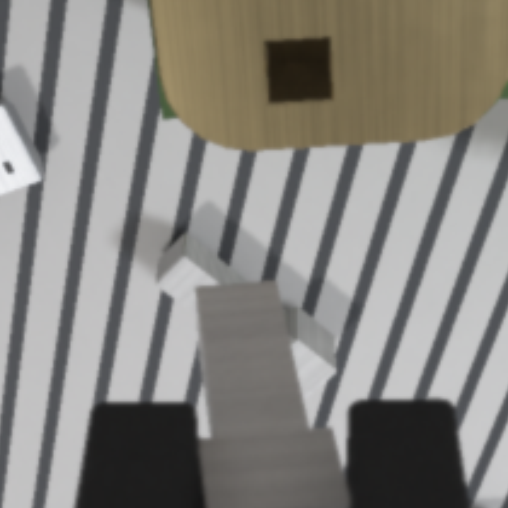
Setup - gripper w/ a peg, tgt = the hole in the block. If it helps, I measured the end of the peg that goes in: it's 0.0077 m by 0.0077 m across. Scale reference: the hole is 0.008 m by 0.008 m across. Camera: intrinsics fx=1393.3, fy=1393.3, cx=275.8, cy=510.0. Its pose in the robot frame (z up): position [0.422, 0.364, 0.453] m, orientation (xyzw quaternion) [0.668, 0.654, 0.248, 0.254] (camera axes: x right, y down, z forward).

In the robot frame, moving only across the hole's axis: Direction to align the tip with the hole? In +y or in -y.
+y
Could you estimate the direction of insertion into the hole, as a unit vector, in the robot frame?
[0.00, 0.00, -1.00]
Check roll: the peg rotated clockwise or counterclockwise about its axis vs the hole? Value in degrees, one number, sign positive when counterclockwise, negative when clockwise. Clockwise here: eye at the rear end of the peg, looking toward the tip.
-3
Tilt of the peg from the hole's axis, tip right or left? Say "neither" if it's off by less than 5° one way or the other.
Left
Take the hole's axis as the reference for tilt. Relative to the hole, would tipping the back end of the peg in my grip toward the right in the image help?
No
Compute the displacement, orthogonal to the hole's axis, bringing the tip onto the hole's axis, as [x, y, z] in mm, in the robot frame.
[-0.4, 6.4, 0.0]
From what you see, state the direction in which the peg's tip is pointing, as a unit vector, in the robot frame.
[0.01, -0.12, -0.99]
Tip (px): (236,316)
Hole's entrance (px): (298,71)
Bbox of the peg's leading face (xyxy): [194, 278, 277, 352]
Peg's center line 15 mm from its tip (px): (253,409)
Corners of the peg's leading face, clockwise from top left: (194,284), (276,278), (277,346), (198,352)
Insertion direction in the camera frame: [0.00, -0.66, 0.75]
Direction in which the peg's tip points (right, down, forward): [-0.12, -0.65, 0.75]
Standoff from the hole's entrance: 53.6 mm
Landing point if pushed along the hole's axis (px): (246,75)
